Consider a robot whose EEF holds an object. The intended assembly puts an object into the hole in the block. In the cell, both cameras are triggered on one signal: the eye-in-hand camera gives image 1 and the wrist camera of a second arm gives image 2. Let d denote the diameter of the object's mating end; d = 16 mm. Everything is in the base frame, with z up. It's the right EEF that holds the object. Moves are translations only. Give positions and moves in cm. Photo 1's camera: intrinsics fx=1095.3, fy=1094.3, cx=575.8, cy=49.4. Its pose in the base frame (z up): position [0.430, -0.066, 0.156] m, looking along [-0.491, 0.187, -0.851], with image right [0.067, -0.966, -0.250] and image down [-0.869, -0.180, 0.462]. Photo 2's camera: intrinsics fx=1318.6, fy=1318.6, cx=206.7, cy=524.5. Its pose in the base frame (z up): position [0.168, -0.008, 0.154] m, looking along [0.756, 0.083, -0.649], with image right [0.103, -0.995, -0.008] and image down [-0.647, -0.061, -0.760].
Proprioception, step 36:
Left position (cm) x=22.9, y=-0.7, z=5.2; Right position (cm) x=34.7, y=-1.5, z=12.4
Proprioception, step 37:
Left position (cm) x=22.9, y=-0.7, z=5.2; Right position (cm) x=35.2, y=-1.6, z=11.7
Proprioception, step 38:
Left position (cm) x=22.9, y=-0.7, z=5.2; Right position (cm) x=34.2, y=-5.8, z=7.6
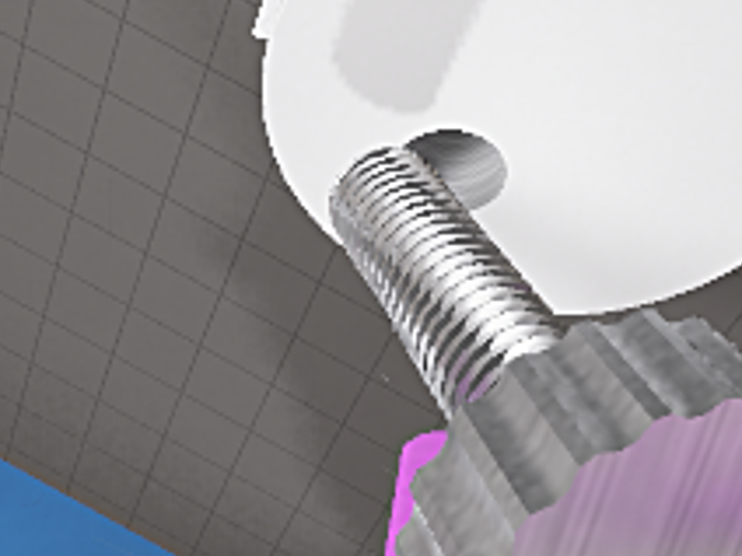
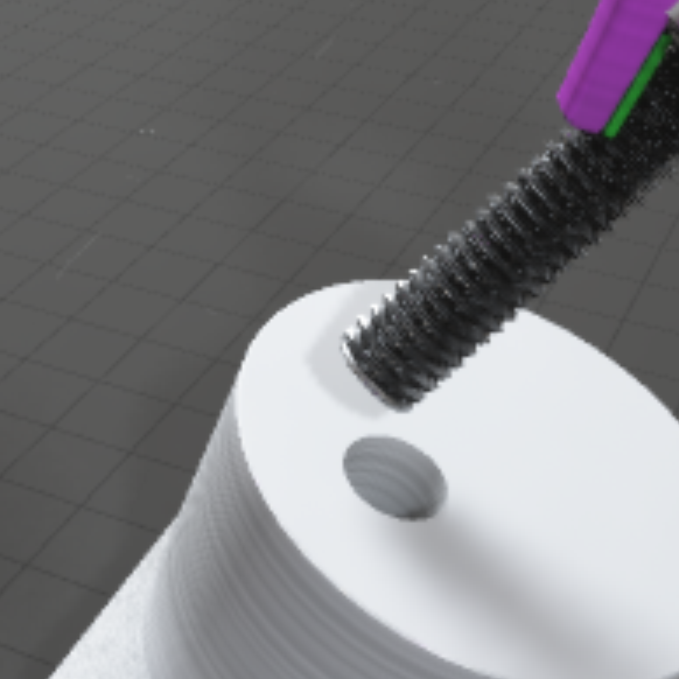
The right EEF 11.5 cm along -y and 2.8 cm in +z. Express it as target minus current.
x=0.0, y=-11.5, z=2.8
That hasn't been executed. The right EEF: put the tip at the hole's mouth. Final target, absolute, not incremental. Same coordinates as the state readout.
x=33.7, y=-6.3, z=6.1
